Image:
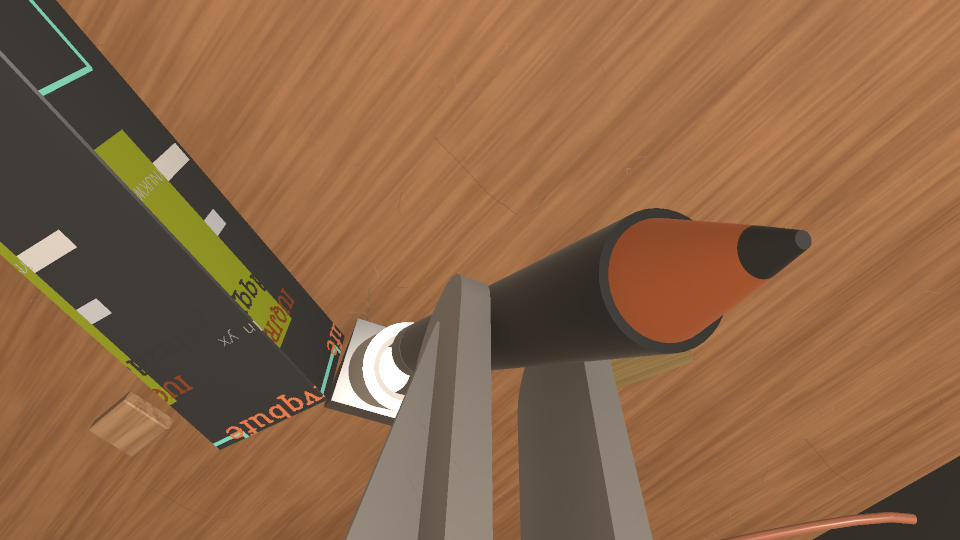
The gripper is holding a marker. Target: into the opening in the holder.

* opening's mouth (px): (407, 366)
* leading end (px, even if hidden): (417, 350)
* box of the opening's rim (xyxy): [380, 339, 434, 394]
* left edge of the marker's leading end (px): (394, 350)
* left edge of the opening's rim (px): (379, 366)
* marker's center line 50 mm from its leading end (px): (461, 337)
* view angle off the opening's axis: 10°
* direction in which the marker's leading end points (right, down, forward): [-0.29, 0.18, 0.94]
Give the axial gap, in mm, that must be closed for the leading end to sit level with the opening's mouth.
Hard to tell when looking along the axis: roughly 0 to 9 mm. A look from the side would settle it.
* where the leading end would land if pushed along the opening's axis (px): (416, 350)
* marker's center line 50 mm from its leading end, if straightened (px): (459, 338)
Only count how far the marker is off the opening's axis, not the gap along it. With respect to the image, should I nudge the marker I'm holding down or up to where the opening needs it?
down
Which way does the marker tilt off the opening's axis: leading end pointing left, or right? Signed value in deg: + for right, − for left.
-1
